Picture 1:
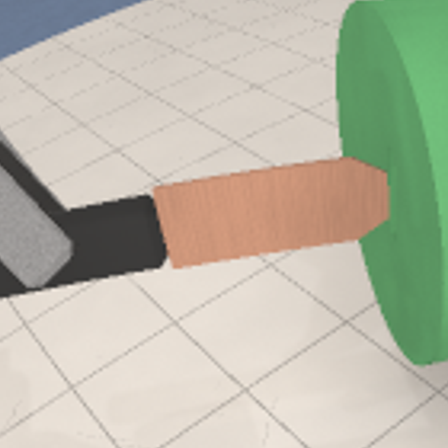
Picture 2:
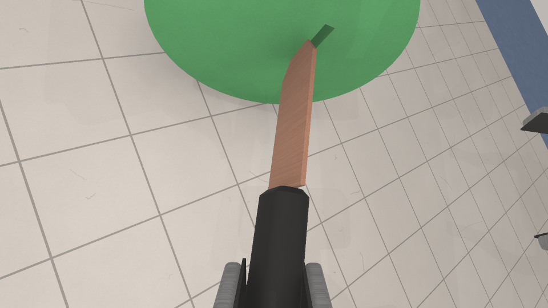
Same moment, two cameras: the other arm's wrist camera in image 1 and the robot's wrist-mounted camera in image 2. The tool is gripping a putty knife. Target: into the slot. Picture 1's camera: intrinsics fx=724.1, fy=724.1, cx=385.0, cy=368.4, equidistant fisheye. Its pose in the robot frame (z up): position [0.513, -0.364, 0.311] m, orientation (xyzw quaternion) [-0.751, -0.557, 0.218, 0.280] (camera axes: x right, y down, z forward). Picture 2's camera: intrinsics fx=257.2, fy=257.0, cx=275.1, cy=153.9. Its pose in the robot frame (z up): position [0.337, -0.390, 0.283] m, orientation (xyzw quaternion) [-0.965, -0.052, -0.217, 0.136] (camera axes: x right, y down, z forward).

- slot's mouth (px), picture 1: (392, 195)
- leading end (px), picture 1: (387, 195)
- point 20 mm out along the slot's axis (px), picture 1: (307, 211)
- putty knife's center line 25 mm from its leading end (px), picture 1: (282, 210)
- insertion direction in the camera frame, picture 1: [0.96, -0.22, 0.18]
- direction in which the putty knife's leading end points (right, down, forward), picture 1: [0.98, -0.16, 0.12]
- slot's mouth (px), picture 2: (309, 49)
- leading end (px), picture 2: (299, 50)
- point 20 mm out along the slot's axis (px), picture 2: (308, 97)
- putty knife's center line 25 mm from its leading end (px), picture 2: (293, 109)
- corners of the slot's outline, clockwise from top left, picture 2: (325, 24), (334, 28), (296, 68), (288, 65)
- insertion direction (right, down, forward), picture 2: [0.04, -0.96, 0.29]
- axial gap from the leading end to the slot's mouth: 0 mm
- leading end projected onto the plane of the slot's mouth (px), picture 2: (299, 49)
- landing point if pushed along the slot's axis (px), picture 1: (388, 195)
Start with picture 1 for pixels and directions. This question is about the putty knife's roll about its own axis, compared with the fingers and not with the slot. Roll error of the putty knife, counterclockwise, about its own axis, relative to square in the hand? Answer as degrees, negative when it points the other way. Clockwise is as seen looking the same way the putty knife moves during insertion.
-24
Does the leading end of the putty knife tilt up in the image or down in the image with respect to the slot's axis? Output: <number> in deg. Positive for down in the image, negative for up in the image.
+3
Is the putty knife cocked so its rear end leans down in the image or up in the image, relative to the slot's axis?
up
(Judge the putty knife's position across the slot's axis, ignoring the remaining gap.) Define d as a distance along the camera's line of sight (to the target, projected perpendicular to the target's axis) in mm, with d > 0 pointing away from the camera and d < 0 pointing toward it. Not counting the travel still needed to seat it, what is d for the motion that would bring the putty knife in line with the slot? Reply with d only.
-4
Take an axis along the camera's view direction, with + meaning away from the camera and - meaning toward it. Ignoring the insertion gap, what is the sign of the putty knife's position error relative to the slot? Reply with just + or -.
+
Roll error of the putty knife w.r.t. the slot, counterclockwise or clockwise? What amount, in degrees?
1 degree counterclockwise
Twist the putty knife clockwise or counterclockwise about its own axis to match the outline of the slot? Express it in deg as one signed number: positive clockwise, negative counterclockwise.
+1
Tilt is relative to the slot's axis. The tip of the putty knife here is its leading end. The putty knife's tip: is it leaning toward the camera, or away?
toward
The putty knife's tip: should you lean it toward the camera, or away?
away
